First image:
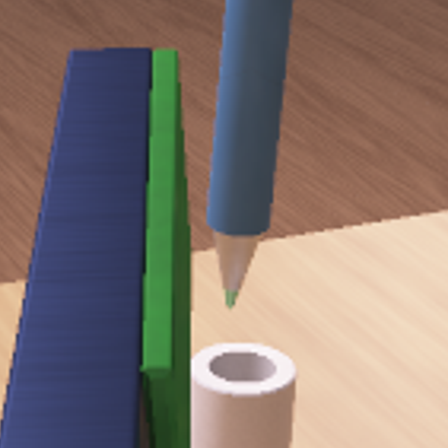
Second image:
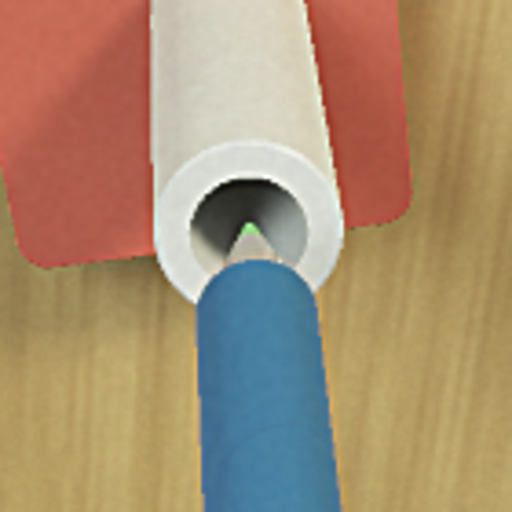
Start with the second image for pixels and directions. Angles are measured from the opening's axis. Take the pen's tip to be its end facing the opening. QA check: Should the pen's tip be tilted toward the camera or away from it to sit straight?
The tip should be tilted 3° away from the camera.
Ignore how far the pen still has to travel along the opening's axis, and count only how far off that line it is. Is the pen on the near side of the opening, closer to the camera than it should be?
Yes
